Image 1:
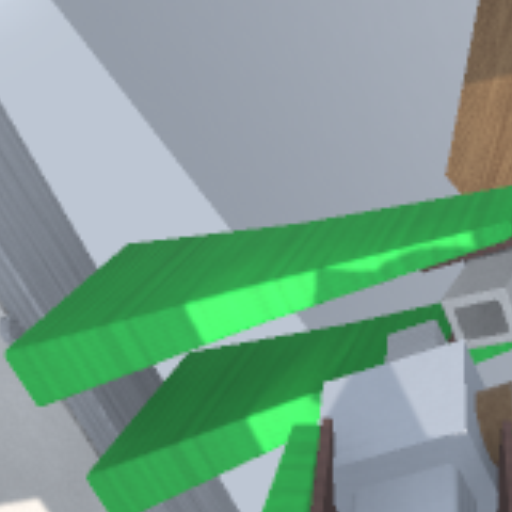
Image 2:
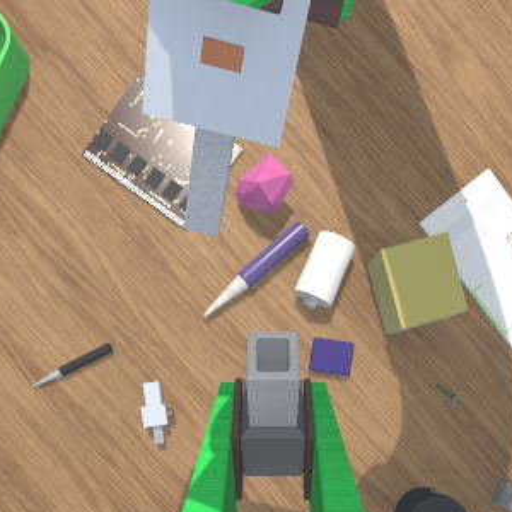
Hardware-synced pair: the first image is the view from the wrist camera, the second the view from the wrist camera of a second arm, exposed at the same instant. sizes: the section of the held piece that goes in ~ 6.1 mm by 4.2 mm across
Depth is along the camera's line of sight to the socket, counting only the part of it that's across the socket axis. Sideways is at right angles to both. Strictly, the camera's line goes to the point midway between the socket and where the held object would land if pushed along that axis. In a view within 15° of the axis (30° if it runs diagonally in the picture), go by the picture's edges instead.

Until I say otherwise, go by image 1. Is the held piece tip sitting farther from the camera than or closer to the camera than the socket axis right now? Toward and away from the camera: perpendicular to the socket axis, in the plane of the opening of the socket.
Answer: Closer
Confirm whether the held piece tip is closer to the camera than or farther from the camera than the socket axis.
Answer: Closer
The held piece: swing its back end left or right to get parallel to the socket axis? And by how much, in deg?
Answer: Left, 20 degrees
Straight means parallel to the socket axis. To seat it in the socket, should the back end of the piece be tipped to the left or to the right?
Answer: left
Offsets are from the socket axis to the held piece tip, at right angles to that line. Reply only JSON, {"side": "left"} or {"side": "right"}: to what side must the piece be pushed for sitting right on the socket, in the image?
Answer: {"side": "right"}
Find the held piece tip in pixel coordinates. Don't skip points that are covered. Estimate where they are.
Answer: [418, 340]
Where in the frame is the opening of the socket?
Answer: [481, 321]
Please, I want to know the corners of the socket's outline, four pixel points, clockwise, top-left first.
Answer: [452, 309], [498, 300], [510, 333], [465, 341]
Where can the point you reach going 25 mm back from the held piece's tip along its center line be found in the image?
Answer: [415, 493]
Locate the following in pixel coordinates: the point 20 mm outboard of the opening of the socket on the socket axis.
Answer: [432, 399]
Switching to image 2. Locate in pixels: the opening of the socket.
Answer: [273, 353]
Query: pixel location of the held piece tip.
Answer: [203, 224]
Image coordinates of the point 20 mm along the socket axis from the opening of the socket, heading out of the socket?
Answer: [273, 246]
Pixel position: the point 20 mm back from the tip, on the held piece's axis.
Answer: [230, 34]
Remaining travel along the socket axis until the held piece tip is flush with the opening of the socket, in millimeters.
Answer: 21.5 mm
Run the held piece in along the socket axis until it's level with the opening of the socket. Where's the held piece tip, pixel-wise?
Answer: [217, 342]
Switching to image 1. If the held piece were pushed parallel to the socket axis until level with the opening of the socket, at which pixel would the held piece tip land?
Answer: [474, 260]
